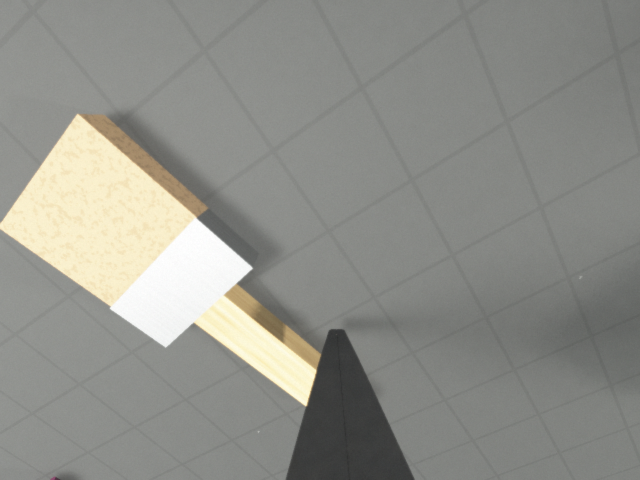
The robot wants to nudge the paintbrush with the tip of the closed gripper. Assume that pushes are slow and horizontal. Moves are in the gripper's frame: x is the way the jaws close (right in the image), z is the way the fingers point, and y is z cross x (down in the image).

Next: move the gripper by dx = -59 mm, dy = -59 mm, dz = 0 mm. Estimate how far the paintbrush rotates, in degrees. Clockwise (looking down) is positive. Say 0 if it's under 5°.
-24

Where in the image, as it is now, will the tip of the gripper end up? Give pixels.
(167, 204)

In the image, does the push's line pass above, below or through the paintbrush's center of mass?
Above it
